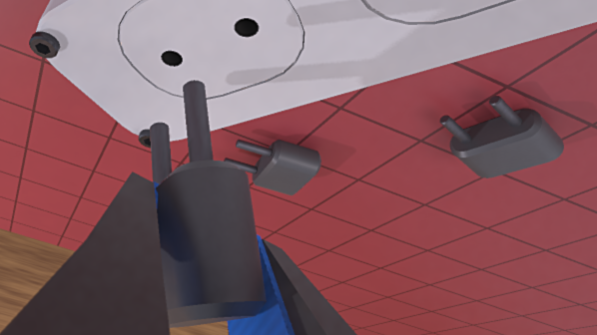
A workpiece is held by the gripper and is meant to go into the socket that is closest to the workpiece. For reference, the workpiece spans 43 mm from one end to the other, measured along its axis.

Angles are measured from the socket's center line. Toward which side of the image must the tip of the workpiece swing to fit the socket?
Right

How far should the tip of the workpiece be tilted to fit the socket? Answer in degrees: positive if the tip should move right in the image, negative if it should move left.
+15°

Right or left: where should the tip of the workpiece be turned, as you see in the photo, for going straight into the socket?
right

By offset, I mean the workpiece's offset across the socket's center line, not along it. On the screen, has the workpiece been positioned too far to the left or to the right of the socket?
It has been positioned too far to the left.

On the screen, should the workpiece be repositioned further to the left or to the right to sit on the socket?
It should be repositioned further to the right.

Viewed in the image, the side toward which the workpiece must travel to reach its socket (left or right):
Right

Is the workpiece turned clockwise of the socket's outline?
No.

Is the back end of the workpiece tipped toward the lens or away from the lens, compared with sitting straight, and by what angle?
Away from the lens, 10°

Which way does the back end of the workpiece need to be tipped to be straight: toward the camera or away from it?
The back end needs to be tipped toward the camera.

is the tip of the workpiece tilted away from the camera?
no

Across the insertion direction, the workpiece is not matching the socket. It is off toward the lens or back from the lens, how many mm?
Back from the lens, 8.8 mm.
